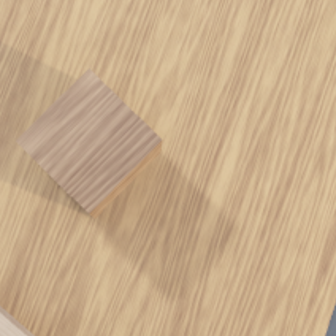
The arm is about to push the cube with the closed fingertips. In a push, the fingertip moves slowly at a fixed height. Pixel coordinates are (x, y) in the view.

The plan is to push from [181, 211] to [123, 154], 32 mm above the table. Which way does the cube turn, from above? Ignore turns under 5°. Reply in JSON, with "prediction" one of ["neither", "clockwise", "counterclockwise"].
{"prediction": "counterclockwise"}
